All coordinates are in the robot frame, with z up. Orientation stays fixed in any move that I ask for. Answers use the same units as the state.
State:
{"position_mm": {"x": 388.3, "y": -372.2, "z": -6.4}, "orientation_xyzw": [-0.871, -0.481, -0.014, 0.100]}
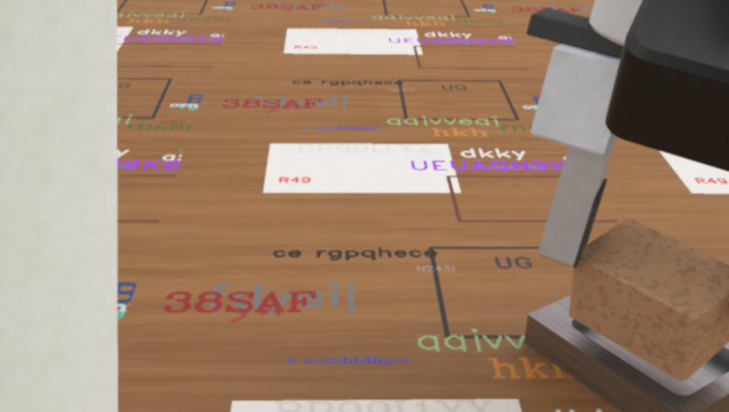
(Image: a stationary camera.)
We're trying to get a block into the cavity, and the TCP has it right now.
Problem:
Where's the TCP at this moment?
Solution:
{"x": 388.3, "y": -372.2, "z": -6.4}
